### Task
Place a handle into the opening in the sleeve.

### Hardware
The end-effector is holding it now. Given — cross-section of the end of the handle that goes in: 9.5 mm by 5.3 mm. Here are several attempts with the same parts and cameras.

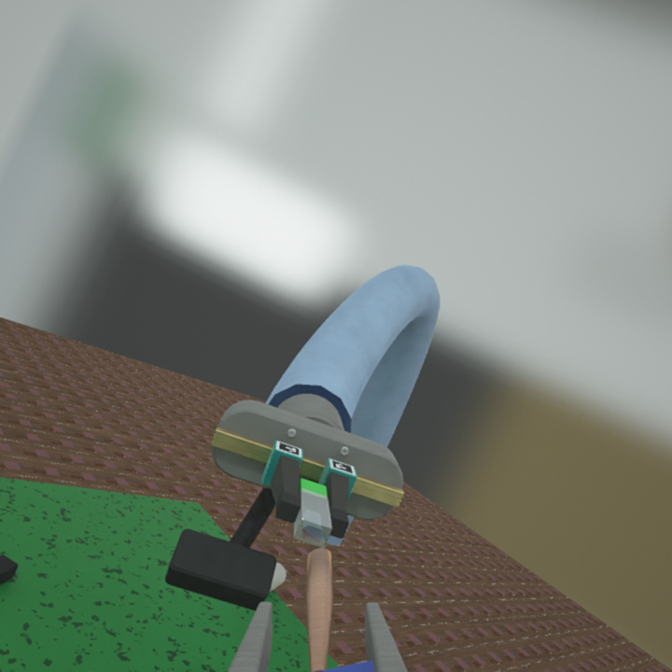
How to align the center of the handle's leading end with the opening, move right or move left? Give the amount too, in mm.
2.2 mm left
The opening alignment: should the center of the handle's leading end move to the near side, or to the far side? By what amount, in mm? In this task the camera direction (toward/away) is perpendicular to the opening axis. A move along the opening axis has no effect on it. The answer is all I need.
3.9 mm to the far side
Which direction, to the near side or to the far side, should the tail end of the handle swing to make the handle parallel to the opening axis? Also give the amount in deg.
6 degrees to the far side
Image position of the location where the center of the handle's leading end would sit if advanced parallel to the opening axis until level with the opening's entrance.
(317, 525)
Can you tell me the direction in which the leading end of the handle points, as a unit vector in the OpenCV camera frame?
[-0.02, -0.02, 1.00]

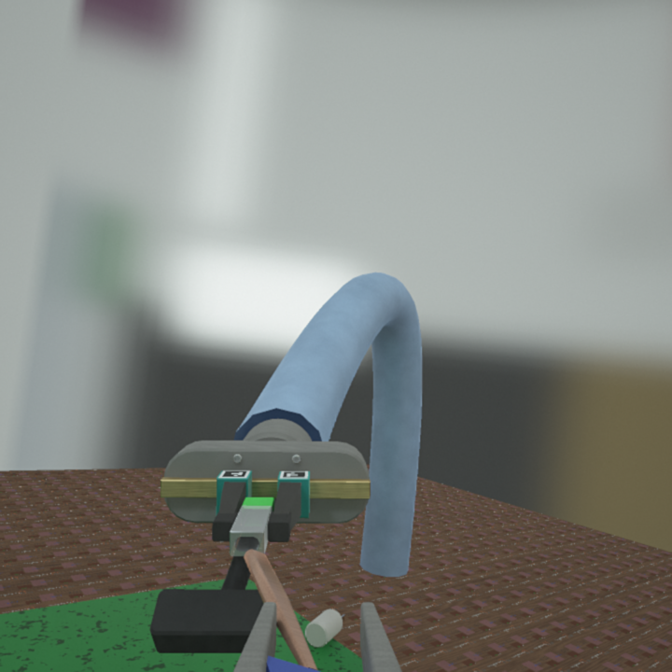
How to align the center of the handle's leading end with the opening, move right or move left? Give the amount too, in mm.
4.0 mm left
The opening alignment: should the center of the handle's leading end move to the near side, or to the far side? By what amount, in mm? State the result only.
1.8 mm to the far side
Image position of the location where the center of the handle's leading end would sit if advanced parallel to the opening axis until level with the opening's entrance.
(257, 543)
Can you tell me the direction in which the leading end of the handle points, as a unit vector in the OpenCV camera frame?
[-0.32, -0.02, 0.95]

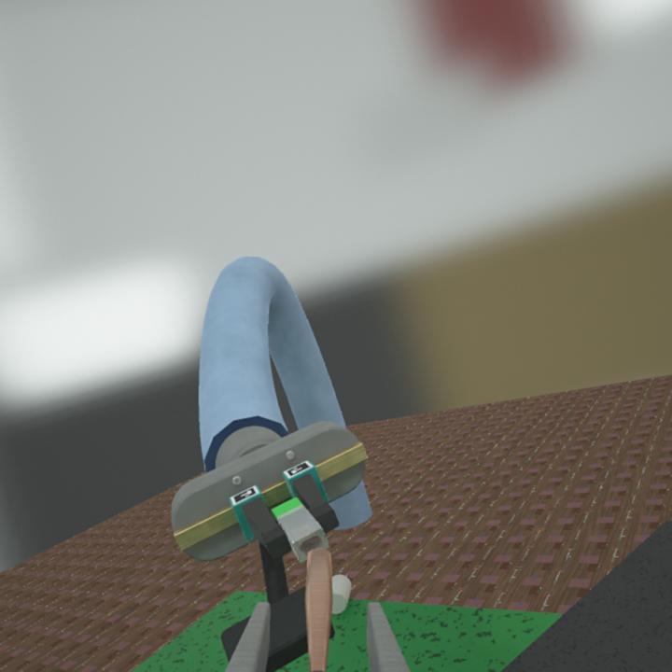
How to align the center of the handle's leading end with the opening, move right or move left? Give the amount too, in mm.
1.5 mm right
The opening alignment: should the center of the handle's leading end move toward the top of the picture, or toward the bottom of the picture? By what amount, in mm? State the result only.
3.9 mm down
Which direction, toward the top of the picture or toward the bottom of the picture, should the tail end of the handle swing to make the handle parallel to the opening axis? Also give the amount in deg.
1 degree up
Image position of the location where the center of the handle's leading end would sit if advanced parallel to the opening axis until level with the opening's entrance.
(308, 536)
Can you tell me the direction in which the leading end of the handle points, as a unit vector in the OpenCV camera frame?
[-0.02, -0.02, 1.00]

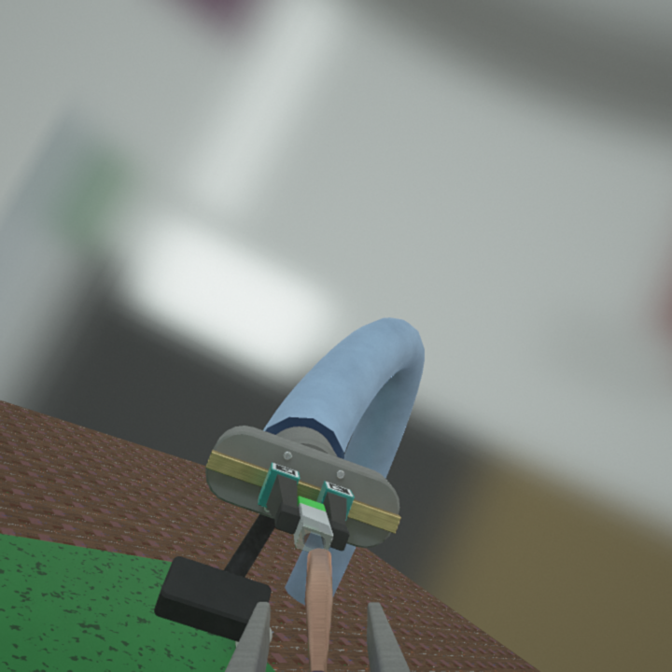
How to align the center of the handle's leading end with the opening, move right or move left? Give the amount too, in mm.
1.2 mm left
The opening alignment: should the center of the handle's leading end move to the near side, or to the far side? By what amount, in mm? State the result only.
2.4 mm to the far side
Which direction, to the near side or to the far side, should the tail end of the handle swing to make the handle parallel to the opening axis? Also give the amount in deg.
0 degrees
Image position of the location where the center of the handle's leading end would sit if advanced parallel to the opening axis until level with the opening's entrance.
(315, 535)
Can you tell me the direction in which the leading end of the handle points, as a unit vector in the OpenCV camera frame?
[-0.02, -0.02, 1.00]

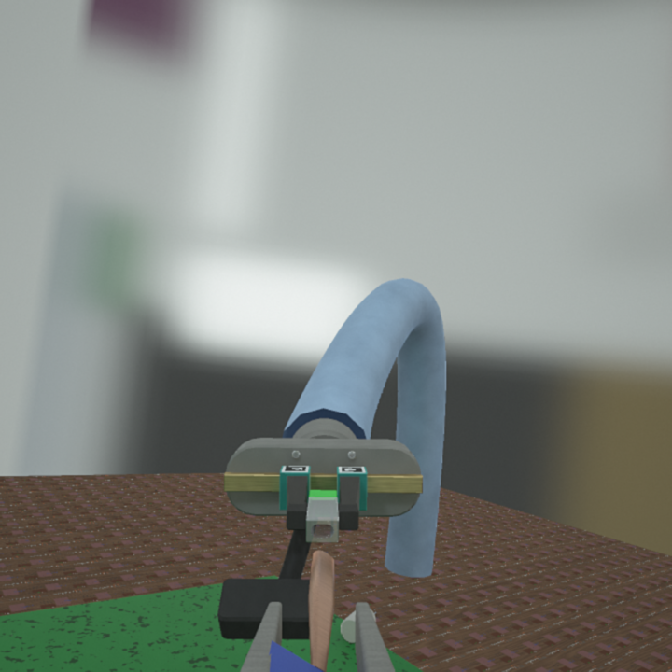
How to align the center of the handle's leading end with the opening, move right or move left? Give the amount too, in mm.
0.7 mm left
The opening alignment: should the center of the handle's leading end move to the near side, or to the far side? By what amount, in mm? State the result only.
1.3 mm to the near side
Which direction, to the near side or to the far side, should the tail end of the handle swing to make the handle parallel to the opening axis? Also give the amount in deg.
1 degree to the far side
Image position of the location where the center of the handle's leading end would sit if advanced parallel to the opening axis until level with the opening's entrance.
(323, 534)
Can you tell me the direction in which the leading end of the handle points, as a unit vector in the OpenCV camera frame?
[0.00, 0.01, 1.00]

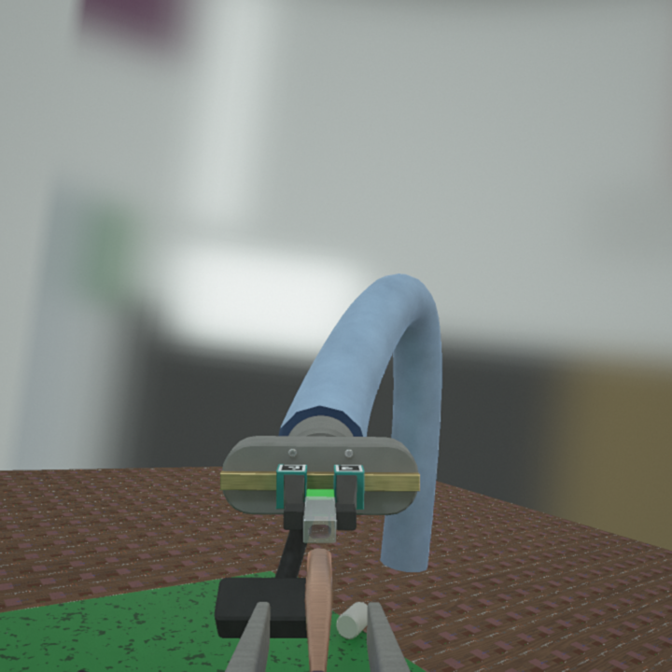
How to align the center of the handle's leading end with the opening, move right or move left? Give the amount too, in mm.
0.0 mm
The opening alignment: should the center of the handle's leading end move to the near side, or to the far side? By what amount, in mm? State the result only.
0.0 mm
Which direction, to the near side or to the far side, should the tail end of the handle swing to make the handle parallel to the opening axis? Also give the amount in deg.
0 degrees
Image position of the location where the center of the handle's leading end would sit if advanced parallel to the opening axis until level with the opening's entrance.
(319, 531)
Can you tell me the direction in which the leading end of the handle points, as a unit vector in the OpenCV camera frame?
[-0.02, -0.02, 1.00]

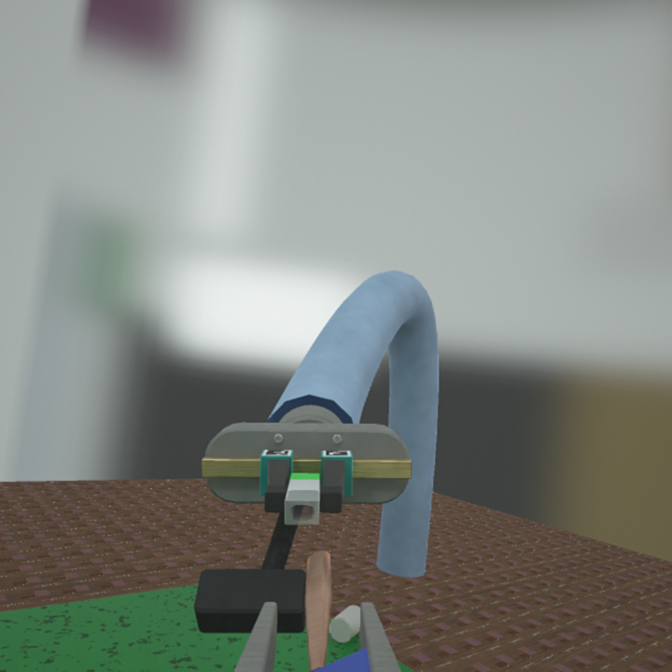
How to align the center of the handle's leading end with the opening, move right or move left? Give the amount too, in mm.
8.2 mm left
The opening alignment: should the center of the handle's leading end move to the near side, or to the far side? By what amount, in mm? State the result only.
14.5 mm to the near side
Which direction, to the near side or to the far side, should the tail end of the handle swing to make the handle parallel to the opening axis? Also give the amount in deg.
0 degrees
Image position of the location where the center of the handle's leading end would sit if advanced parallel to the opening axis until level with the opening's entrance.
(319, 547)
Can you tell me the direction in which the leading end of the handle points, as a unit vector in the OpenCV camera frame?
[-0.02, 0.00, 1.00]

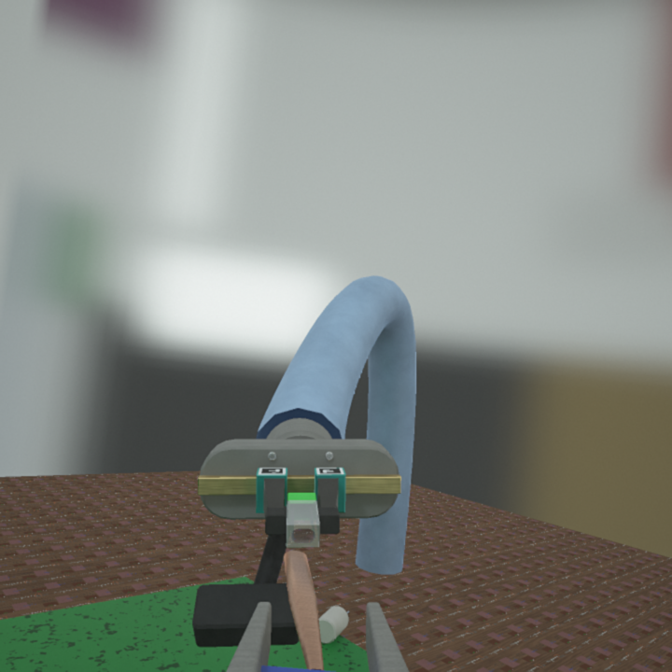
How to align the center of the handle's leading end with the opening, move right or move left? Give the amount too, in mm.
3.9 mm right
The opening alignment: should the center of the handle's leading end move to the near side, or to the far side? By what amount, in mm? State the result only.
0.4 mm to the near side
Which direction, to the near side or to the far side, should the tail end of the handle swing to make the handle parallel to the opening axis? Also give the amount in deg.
0 degrees
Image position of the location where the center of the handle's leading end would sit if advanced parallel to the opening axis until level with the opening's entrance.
(294, 537)
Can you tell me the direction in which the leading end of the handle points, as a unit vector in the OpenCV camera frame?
[-0.14, -0.01, 0.99]
